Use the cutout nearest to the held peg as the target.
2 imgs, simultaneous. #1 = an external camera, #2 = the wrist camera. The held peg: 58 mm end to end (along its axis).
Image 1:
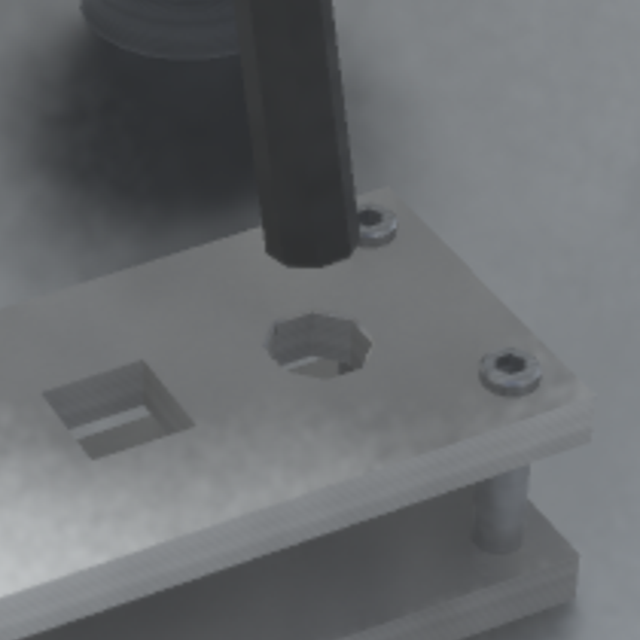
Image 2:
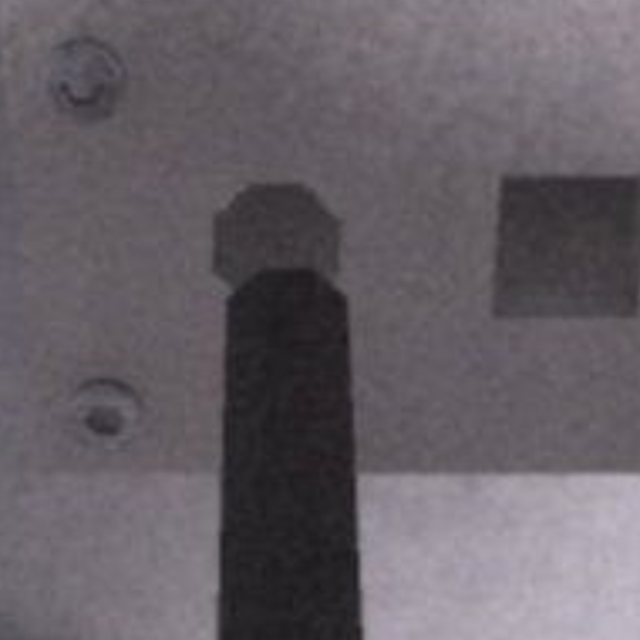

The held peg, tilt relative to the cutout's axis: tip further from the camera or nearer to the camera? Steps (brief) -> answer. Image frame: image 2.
Tip at (287, 313)
20 mm back along its center line: (289, 525)
If it were straight, that would be at (286, 455)
The difference has a component of 75.2 px further from the camera
At about 15.0 px/mm, that's 75.2 / 15.0 = 5.0 mm
Its rear end leans asin(5.0 / 20) = 14° that way, so its tip points nearer to the camera
Answer: nearer

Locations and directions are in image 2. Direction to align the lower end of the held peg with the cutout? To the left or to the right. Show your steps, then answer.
Tip at (287, 313), cutout at (276, 248)
Gap along the axis ≈ 11.3 mm
Pushed straight in, it lands at (287, 249)
Its miss has a component of 11.6 px to the right
Scale that way ≈ 13.99 px/mm
Offset = 11.6 / 13.99 = 0.8 mm
Answer: left

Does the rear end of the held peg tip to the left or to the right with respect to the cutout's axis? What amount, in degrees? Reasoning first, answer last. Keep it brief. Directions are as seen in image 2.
Tip at (287, 313)
20 mm back along its center line: (289, 525)
If it were straight, that would be at (286, 455)
The difference has a component of 4.0 px to the right
At about 17.21 px/mm, that's 4.0 / 17.21 = 0.2 mm
Its rear end leans asin(0.2 / 20) = 1° that way, so its tip points to the left
Answer: right, 1°
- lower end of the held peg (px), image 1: (313, 251)
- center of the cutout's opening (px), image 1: (319, 343)
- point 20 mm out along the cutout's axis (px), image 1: (324, 173)
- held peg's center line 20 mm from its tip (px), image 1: (288, 51)
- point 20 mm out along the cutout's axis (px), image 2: (273, 369)
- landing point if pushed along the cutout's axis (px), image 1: (311, 345)

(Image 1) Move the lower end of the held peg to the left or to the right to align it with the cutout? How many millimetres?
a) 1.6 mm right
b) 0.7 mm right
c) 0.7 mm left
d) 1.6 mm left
b

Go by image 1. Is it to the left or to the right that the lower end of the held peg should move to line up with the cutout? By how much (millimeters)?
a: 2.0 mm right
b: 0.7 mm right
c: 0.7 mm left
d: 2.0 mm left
b
